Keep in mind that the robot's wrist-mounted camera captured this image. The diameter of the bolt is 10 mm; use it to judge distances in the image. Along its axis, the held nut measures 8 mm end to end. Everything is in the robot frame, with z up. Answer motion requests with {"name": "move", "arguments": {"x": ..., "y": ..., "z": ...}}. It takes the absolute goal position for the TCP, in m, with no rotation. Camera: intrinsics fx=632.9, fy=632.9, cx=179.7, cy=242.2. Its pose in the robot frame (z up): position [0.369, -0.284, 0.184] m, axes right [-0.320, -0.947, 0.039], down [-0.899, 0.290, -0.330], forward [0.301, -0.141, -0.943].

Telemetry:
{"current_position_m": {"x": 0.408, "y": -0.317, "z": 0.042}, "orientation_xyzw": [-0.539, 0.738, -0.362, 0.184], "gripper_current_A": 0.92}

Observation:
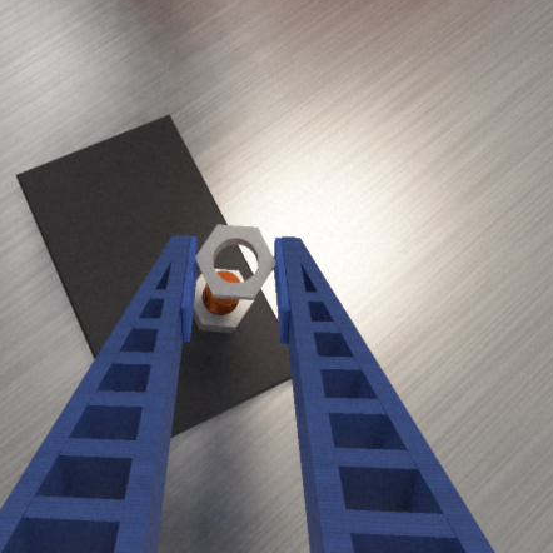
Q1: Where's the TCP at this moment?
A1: {"x": 0.408, "y": -0.317, "z": 0.042}

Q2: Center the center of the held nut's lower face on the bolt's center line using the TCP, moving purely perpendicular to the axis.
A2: {"name": "move", "arguments": {"x": 0.407, "y": -0.316, "z": 0.042}}
